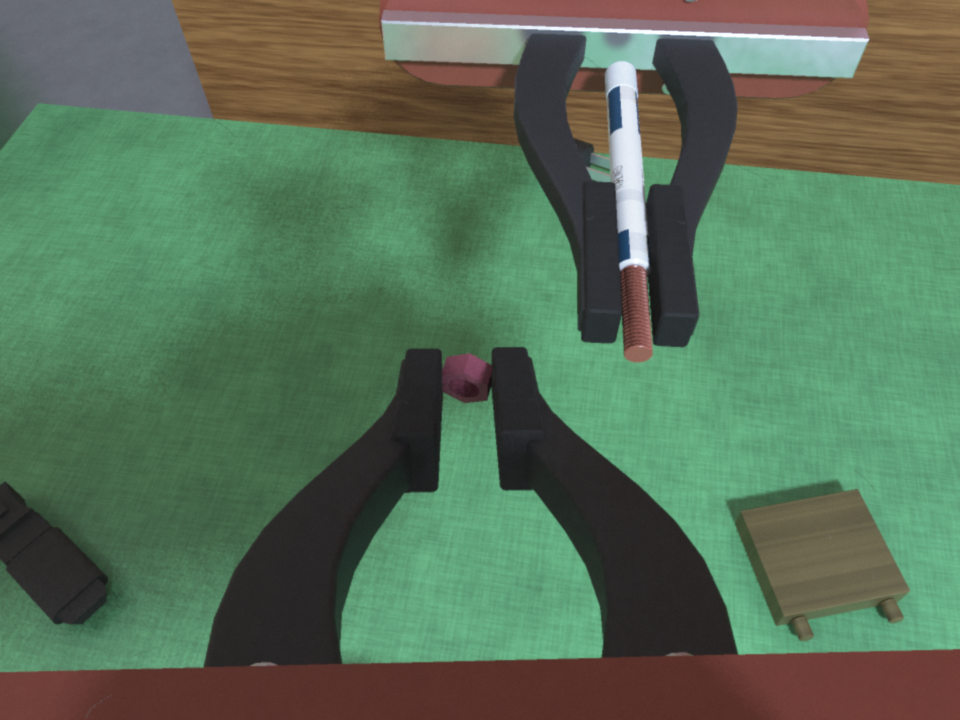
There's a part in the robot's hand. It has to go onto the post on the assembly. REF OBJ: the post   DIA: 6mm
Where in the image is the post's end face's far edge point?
[637, 363]

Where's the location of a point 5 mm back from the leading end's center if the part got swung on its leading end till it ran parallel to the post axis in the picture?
[468, 388]

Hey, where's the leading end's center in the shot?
[470, 368]

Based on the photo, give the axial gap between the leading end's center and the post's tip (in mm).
3.6 mm

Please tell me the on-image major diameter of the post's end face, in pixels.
29 px

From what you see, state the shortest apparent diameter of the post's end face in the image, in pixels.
16 px

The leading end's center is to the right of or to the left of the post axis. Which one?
left

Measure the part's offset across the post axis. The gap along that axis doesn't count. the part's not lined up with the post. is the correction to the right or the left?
to the right

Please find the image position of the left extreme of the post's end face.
[623, 354]

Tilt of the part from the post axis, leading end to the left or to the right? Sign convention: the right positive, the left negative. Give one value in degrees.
10

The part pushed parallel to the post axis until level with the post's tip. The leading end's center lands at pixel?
[471, 353]

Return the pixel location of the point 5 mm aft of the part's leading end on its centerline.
[464, 388]

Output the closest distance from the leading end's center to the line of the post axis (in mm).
34.0 mm
